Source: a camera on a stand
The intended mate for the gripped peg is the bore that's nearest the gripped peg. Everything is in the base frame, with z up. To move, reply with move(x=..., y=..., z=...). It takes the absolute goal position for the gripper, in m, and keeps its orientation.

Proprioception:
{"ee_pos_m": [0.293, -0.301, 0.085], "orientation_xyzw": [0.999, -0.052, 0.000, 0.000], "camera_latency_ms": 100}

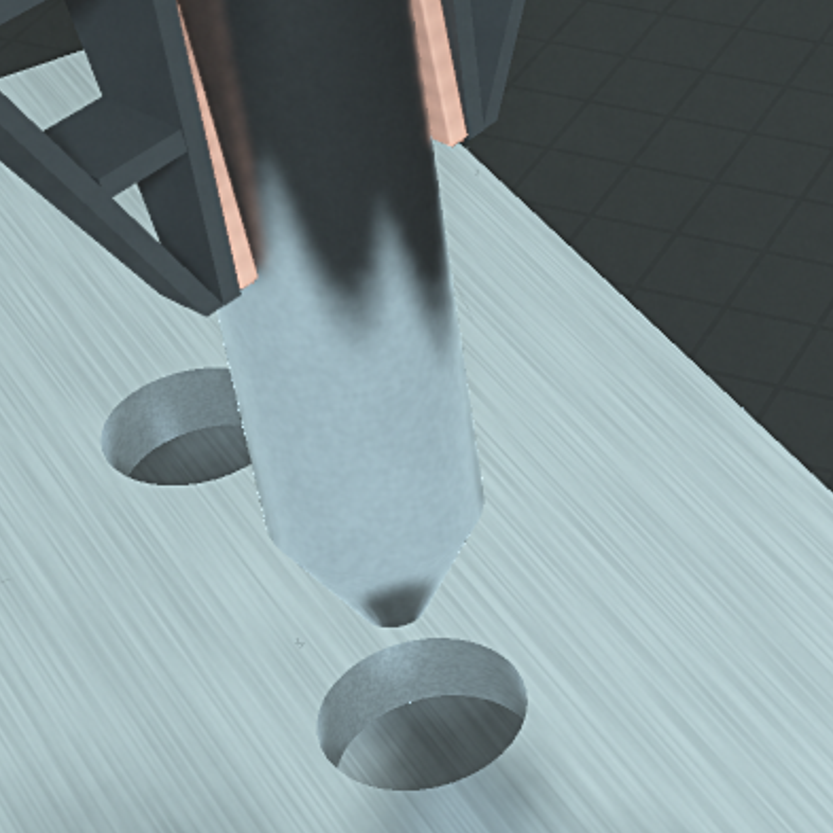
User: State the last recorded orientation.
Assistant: [0.999, -0.052, 0.000, 0.000]
